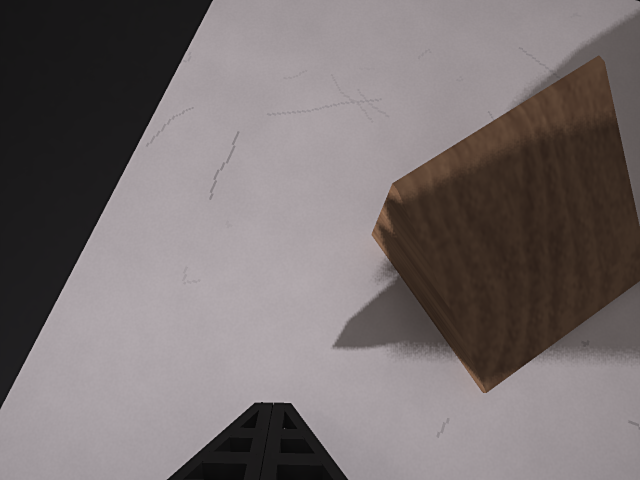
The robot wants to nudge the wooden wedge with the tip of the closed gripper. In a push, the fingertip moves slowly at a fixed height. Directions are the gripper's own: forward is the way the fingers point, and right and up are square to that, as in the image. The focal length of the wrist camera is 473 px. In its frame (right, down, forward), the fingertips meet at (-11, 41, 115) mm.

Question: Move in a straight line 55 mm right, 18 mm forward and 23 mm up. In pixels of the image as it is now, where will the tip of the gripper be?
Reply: (491, 296)

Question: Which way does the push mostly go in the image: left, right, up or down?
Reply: right

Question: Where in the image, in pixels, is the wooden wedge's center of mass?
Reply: (507, 219)

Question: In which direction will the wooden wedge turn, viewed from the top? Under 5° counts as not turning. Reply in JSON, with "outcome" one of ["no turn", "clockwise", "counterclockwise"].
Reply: {"outcome": "counterclockwise"}

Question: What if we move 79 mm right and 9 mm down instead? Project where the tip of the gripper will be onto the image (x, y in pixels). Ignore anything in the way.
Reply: (588, 444)

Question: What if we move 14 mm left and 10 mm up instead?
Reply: (213, 376)

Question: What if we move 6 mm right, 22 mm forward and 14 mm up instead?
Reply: (303, 312)
